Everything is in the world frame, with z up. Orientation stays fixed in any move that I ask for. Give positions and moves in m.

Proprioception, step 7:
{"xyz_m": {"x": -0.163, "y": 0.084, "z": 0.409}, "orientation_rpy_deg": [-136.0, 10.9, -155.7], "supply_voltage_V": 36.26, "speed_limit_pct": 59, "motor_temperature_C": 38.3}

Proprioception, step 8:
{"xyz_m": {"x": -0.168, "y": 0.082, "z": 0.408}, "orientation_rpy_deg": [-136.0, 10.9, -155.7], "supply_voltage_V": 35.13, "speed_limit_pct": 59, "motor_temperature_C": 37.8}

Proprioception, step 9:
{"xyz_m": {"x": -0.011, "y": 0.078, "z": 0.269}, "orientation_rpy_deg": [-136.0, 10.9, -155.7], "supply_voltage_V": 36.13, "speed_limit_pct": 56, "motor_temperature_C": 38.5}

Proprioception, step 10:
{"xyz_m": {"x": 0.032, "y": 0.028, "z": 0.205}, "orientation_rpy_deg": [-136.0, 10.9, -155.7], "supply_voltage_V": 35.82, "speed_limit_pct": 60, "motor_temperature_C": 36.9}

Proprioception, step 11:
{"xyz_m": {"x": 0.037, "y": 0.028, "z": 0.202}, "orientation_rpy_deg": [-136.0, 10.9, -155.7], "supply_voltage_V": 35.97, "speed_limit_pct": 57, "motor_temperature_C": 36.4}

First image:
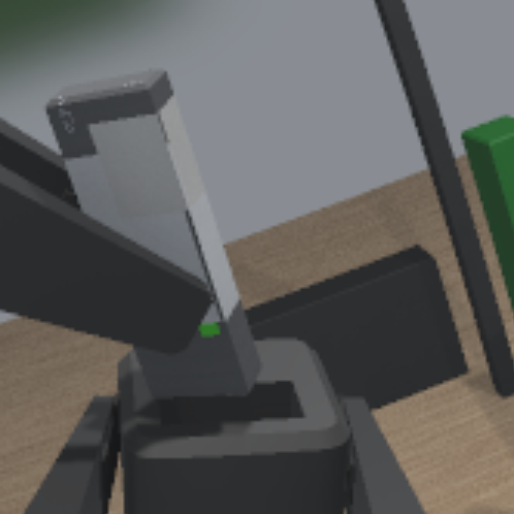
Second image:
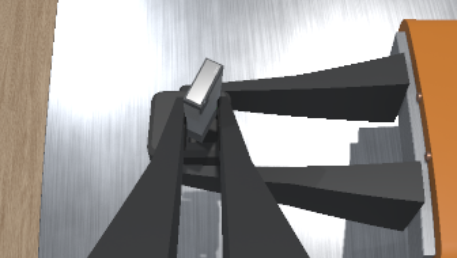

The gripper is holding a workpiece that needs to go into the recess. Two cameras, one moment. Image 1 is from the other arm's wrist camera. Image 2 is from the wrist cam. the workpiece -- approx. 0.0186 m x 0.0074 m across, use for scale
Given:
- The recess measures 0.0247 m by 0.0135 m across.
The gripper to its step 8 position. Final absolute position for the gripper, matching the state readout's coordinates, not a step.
{"x": -0.168, "y": 0.082, "z": 0.408}

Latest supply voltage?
35.97 V
